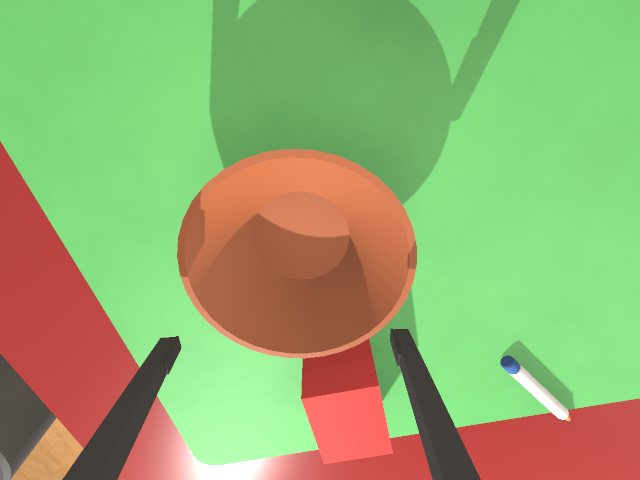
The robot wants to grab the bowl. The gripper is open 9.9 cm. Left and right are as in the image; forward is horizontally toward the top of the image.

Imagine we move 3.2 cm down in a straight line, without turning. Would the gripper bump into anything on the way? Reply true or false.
true
